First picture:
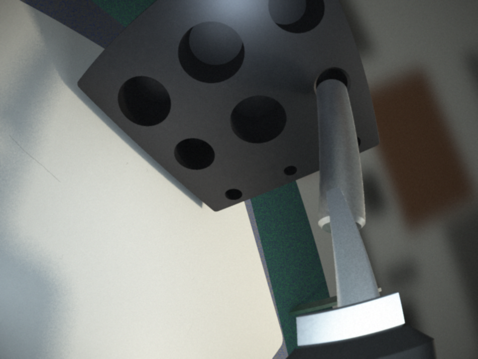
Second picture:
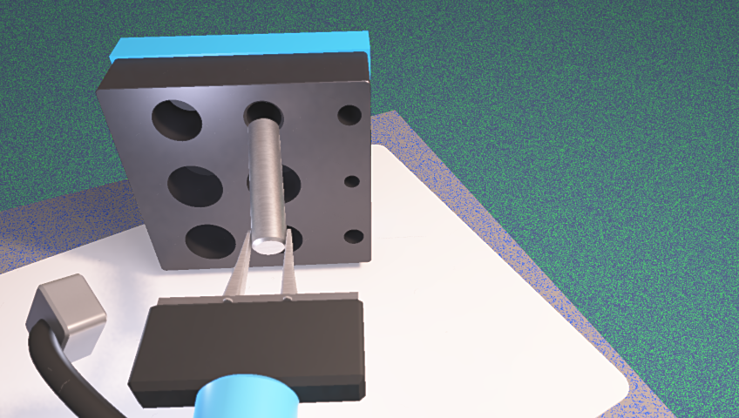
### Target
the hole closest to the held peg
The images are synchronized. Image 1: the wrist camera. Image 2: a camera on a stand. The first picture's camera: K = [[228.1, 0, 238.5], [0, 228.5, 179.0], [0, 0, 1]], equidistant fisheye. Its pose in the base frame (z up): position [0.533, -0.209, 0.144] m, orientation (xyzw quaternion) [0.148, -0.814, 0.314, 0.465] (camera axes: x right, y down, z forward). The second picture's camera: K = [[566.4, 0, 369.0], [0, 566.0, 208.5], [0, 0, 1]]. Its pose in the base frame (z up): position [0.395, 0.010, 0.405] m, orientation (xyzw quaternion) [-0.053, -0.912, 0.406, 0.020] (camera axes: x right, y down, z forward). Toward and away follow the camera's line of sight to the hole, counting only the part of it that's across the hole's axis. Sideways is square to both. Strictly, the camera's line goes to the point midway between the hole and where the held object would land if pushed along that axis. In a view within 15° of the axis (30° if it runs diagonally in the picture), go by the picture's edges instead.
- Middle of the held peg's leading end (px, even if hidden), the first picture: [331, 90]
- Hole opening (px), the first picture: [332, 85]
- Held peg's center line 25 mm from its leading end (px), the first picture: [334, 113]
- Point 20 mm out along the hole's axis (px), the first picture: [343, 97]
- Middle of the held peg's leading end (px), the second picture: [263, 126]
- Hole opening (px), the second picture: [263, 118]
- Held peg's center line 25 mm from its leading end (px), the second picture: [264, 153]
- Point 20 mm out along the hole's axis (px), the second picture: [261, 133]
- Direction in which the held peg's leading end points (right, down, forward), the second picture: [-0.14, -0.85, 0.51]
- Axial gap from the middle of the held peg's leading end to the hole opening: 6 mm
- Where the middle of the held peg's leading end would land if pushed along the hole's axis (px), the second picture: [264, 122]
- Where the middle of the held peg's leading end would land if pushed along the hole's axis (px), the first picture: [328, 87]

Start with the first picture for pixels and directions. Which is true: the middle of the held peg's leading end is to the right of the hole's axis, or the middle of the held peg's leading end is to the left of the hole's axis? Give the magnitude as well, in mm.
3 mm left
